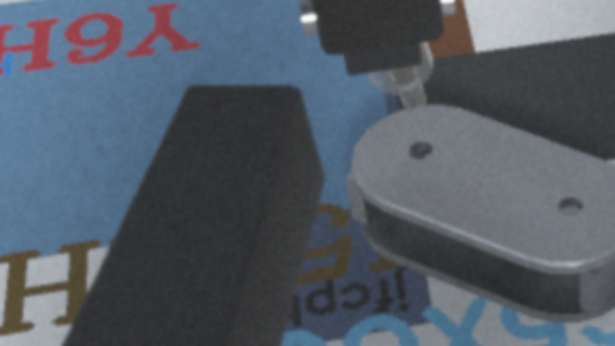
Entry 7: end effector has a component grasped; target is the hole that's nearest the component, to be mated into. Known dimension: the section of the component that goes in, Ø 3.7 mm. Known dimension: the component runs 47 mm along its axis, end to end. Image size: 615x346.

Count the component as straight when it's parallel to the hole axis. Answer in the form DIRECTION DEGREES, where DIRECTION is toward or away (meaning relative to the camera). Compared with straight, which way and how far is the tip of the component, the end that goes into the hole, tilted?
away 14
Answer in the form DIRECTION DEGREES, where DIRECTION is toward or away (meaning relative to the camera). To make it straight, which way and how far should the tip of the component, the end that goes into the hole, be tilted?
toward 14
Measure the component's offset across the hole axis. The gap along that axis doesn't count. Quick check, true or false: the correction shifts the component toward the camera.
True
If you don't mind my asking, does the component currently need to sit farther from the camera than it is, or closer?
closer
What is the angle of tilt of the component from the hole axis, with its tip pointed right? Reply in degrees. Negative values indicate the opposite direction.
8
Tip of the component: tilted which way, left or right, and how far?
8° to the right
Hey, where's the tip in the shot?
x=417, y=107
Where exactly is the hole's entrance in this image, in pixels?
x=420, y=150
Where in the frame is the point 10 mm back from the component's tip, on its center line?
x=404, y=75
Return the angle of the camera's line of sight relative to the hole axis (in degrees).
46
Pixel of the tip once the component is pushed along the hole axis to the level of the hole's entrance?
x=421, y=142
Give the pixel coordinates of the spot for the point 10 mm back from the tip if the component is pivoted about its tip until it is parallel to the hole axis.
x=412, y=62
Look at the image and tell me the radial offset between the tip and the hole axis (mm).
1.8
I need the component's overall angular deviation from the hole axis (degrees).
16
